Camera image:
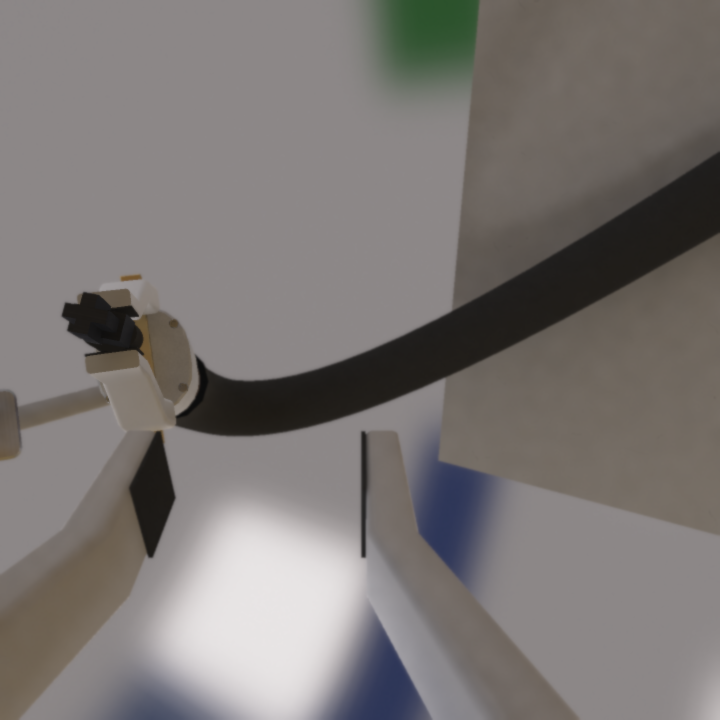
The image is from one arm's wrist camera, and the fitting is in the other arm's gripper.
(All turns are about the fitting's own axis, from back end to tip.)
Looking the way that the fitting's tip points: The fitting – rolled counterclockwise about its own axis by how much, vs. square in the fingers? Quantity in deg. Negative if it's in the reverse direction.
+20
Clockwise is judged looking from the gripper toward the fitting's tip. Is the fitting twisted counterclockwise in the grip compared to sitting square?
Yes
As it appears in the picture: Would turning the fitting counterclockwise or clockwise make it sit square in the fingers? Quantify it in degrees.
20° counterclockwise
